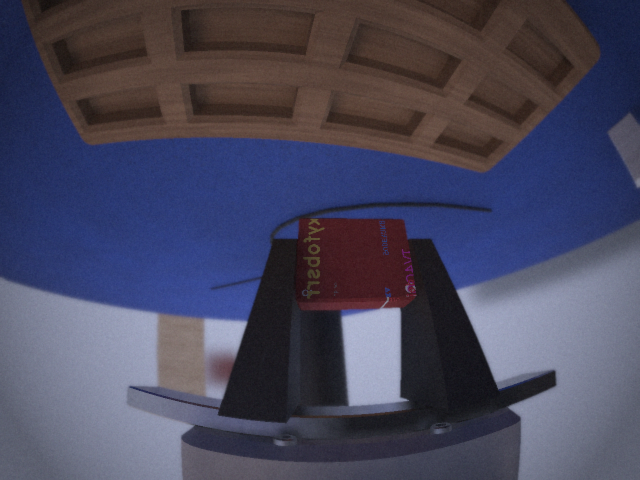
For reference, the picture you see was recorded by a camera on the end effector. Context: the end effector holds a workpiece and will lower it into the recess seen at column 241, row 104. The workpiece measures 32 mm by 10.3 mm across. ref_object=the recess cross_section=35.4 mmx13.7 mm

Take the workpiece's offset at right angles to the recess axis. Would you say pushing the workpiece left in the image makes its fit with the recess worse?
No
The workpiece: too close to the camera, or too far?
Too far
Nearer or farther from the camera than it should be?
farther
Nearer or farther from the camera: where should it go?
nearer
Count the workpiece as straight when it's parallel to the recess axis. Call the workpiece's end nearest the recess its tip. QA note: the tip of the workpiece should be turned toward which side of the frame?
Left
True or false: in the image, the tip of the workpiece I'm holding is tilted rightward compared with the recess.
True
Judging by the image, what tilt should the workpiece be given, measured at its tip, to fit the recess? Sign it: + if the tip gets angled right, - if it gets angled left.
-4.3°
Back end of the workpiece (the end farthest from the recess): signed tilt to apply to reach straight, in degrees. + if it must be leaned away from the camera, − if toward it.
5.7°
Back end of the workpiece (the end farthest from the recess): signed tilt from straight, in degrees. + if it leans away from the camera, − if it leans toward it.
-5.7°
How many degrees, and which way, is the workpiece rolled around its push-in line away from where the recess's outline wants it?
12.3° counterclockwise.
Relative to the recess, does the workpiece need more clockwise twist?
Yes.
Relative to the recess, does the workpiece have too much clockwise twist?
No.
